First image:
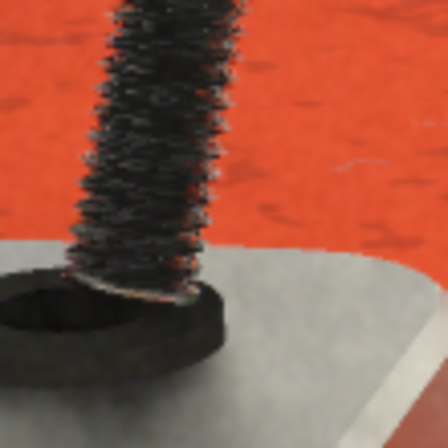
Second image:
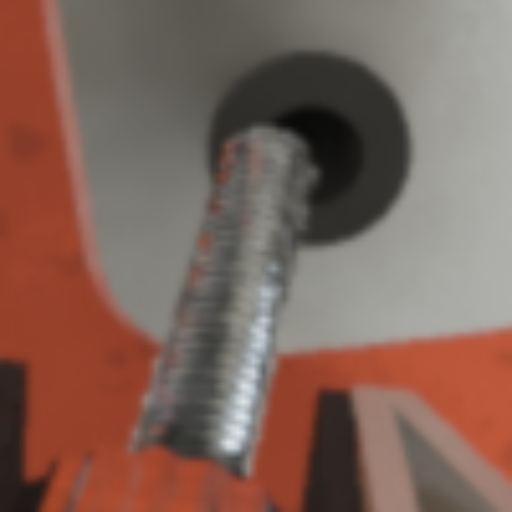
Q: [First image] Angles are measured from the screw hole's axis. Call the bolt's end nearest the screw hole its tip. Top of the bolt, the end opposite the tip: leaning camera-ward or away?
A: Away
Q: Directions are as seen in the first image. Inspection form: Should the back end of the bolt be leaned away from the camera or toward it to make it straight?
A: The back end should be leaned 9° toward the camera.
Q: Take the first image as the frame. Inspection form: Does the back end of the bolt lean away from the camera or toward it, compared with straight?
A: The back end leans 9° away from the camera.
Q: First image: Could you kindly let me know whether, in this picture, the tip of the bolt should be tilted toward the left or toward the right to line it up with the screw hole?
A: The tip should be tilted toward the right.
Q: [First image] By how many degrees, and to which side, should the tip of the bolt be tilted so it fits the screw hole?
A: 15° to the right
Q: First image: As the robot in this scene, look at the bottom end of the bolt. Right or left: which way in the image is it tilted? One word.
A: left
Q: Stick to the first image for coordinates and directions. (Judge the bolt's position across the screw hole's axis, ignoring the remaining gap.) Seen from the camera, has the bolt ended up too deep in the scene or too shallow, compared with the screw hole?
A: Too shallow
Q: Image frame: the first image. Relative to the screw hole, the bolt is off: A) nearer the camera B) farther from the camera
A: A
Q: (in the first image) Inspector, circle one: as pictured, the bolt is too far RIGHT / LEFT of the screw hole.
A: Right
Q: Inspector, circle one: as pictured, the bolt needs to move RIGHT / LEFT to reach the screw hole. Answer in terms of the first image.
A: Left
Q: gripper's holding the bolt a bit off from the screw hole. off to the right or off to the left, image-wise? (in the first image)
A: to the right
